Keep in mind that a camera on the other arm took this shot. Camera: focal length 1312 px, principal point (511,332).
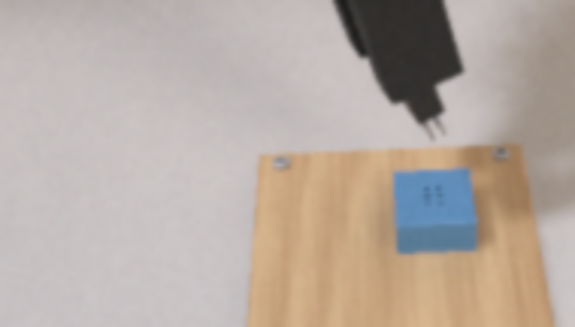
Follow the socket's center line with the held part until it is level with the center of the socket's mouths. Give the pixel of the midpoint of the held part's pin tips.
(435,198)
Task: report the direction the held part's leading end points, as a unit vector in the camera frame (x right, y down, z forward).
[0.28, 0.65, 0.71]
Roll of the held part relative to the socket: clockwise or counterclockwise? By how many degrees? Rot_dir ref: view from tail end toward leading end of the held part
Hard to tell from this view: somewhere between 8.0° counterclockwise and 52.0° counterclockwise. A closer look or another angle would help.
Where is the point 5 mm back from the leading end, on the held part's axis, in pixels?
(426,112)
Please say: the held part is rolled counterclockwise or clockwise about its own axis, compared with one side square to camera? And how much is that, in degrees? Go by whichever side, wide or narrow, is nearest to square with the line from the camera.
Hard to tell from this view: somewhere between 3.0° clockwise and 40.0° counterclockwise. I'd look again from closer, or from another side.
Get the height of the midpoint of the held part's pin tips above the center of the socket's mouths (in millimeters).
17.0 mm
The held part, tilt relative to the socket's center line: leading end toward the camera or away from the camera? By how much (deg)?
Unclear from this view: somewhere between 12.0° toward and 17.0° away. A closer look or another angle would help.
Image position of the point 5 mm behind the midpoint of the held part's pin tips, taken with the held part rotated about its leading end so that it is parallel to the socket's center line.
(433,110)
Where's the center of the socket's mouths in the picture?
(433,195)
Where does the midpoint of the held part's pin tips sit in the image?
(434,131)
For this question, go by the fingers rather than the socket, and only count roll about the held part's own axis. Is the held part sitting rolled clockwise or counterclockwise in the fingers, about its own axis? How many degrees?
Hard to tell from this view: somewhere between 17.0° clockwise and 26.0° counterclockwise. I'd look again from closer, or from another side.
